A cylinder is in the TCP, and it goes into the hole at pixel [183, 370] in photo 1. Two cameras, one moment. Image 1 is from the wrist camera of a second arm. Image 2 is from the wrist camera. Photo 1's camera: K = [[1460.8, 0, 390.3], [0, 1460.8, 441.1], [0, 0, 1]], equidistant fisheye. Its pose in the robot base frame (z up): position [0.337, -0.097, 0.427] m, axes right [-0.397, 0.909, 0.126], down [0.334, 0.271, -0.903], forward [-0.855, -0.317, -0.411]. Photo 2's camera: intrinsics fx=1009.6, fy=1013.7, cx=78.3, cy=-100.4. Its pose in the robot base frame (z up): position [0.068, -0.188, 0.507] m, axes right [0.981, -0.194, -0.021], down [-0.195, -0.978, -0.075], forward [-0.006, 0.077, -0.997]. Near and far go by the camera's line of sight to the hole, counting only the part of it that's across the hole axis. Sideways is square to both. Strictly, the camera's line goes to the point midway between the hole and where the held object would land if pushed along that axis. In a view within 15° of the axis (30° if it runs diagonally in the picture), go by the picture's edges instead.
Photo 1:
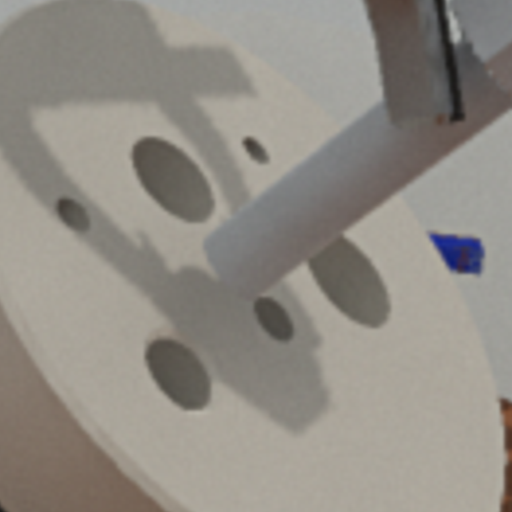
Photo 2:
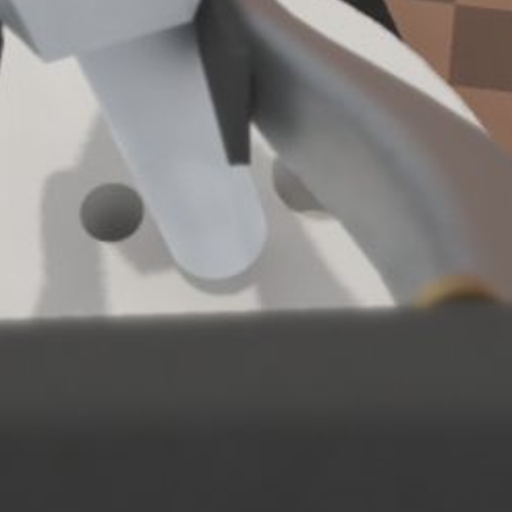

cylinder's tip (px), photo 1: [231, 267]
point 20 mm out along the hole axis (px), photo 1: [249, 317]
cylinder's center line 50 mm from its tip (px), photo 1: [415, 127]
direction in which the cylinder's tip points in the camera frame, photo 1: [-0.77, 0.51, 0.39]
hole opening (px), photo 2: [318, 171]
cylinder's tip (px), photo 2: [216, 230]
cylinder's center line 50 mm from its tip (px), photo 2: [143, 56]
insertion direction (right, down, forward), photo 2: [0.15, 0.72, 0.68]
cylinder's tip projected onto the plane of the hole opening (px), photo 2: [218, 257]
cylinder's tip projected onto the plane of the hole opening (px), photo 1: [201, 292]
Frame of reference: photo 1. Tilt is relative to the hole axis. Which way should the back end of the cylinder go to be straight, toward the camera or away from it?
Toward the camera, by 8°.
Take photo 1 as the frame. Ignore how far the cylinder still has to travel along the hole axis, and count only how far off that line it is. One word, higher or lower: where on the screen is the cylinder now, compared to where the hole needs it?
higher
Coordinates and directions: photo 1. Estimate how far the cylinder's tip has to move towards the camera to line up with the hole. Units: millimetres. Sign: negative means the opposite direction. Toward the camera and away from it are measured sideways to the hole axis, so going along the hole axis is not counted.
23.1
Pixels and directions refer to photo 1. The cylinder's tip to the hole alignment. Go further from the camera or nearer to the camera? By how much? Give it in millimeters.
nearer, 23.1 mm
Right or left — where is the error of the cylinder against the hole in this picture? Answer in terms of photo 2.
Left
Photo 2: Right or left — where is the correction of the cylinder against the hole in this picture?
Right
